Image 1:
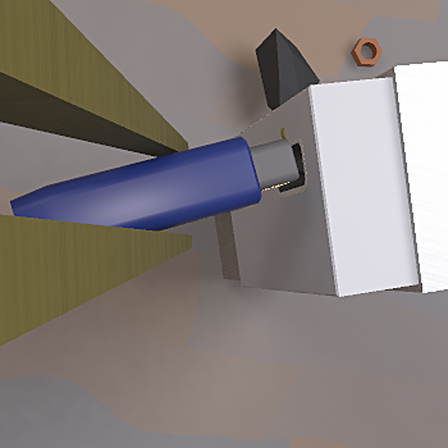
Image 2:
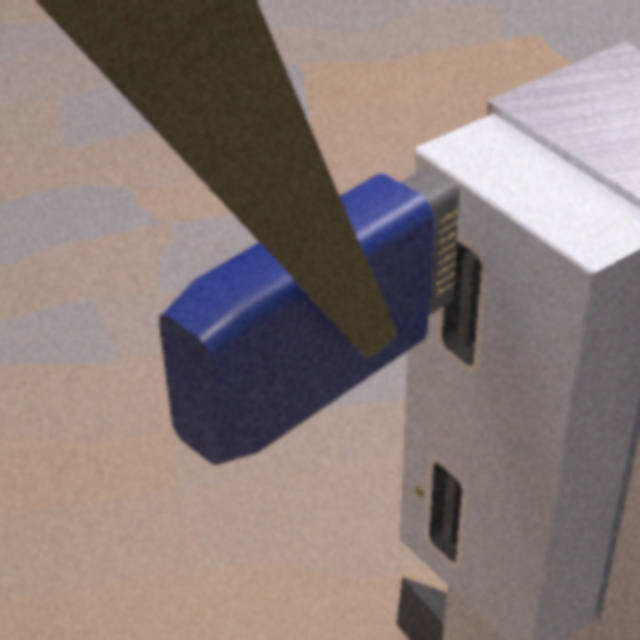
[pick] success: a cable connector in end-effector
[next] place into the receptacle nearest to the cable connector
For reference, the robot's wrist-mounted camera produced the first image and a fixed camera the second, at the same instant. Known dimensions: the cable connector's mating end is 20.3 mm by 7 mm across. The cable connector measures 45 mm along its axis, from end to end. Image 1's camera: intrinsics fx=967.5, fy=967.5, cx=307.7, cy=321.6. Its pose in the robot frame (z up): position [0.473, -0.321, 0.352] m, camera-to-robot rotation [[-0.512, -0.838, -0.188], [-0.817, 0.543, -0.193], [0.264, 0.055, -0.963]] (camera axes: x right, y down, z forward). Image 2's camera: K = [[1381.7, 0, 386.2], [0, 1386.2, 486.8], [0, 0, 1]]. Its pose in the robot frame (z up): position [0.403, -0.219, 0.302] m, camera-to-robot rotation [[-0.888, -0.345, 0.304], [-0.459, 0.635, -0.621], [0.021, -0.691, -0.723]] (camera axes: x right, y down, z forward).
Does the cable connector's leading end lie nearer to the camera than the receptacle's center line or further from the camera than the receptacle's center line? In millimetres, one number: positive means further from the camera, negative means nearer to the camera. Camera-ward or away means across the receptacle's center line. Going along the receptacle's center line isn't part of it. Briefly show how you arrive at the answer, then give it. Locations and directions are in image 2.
Image 2: leading end at [438, 235], receptacle at [461, 303]
Image 1: leading end at [280, 164], receptacle at [289, 168]
Let g be the gap along the axis, d the offset away from image 2's camera, and s the offset downward in image 2
s ≈ -10.0 mm
In image 2 it looks -1.4 mm out along the axis: 0.84 g + 0.54 d + 0.02 s = -1.4
In image 1 it looks -1.0 mm across the axis (down is positive): -0.64 d + 0.77 s = -1.0
Solving: g = 5.3 mm, d = -10.5 mm
=> -10.5
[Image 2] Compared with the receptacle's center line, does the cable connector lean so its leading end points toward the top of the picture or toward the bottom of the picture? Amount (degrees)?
5° up
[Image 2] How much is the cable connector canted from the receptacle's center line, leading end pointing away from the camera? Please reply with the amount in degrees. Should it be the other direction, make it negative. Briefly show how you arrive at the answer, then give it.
Leading end at [438, 235]
30 mm back along its center line: [281, 334]
If it were straight, that would be at [262, 319]
The difference has a component of 9.0 px nearer to the camera
At about 3.32 px/mm, that's 9.0 / 3.32 = 2.7 mm
Its rear end leans asin(2.7 / 30) = 5° that way, so its leading end points further from the camera
=> 5
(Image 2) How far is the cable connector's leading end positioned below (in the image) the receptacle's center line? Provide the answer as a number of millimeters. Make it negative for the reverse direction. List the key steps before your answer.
Leading end at [438, 235], receptacle at [461, 303]
Gap along the axis ≈ 5.2 mm
Pushed straight in, it lands at [467, 222]
Its miss has a component of 69.9 px toward the top of the picture
Scale that way ≈ 6.98 px/mm
Offset = 69.9 / 6.98 = 10.0 mm
=> -10.0
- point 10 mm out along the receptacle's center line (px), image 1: [237, 175]
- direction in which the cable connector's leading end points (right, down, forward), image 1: [0.93, -0.28, 0.24]
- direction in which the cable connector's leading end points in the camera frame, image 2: [0.69, -0.51, 0.51]
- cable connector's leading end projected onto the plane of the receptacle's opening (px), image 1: [309, 160]
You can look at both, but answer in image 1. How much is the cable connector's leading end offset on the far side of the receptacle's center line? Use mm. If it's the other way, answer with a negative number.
-14.4
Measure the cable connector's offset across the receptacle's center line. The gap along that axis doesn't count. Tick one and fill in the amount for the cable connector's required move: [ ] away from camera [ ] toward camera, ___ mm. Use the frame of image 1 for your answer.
Away from camera, 14.4 mm
